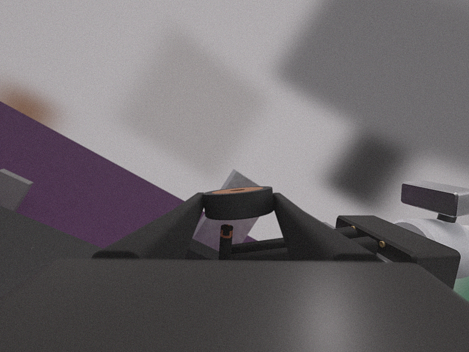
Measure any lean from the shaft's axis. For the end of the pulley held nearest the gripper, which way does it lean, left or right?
left

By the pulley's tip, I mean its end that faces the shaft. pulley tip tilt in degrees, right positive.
10

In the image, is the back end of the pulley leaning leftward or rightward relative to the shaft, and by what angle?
Leftward, 10°

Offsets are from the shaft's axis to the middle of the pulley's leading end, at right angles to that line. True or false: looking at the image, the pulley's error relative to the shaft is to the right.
True

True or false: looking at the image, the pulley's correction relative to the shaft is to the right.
False

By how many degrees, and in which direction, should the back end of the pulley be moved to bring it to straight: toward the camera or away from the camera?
7°, toward the camera
